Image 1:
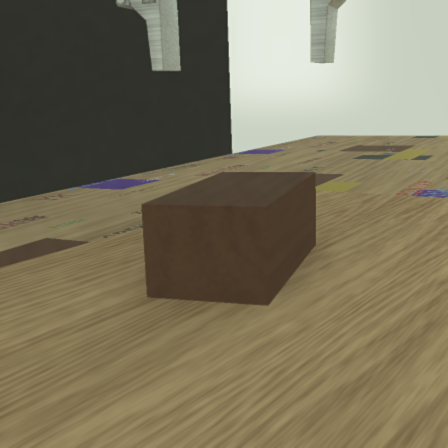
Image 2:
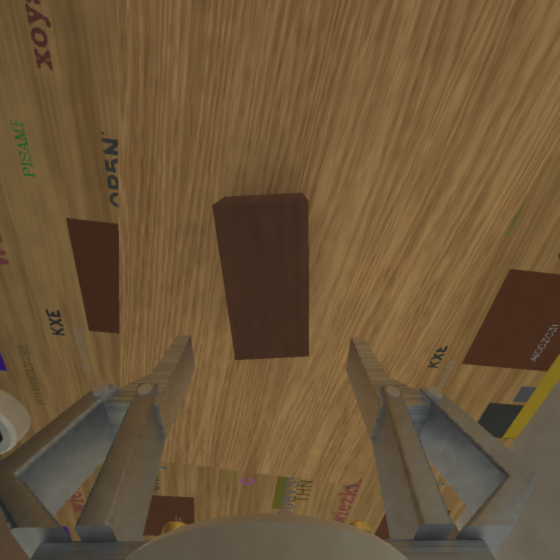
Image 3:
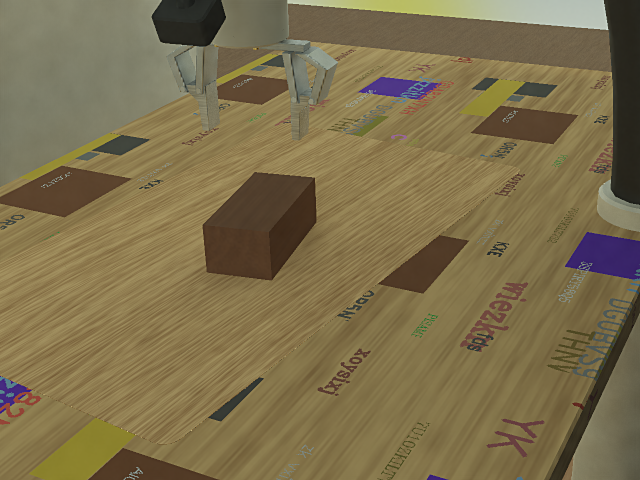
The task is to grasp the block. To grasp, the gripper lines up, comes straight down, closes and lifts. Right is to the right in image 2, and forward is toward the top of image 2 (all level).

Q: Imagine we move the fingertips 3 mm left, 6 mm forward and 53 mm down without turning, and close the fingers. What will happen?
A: The fingers miss it, and close on air.

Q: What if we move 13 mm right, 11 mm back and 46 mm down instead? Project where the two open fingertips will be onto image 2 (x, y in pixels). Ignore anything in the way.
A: (234, 319) and (348, 321)

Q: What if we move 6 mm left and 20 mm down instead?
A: (193, 328) and (329, 330)

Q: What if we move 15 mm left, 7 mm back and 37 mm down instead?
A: (187, 322) and (308, 324)

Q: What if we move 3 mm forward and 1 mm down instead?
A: (192, 346) and (348, 348)

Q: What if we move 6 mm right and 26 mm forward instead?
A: (199, 304) and (368, 307)

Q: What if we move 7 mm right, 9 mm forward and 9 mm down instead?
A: (208, 326) and (358, 328)

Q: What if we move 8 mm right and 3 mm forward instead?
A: (209, 347) and (365, 349)

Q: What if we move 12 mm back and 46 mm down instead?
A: (215, 321) and (329, 323)
